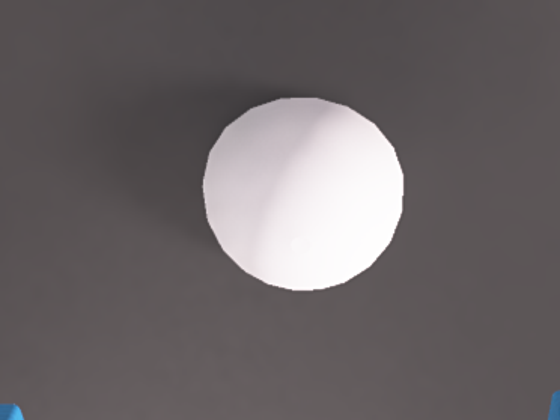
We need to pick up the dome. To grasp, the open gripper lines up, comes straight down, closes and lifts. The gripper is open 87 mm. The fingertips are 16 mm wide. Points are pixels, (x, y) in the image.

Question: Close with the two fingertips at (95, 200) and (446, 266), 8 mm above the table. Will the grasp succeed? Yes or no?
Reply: Yes
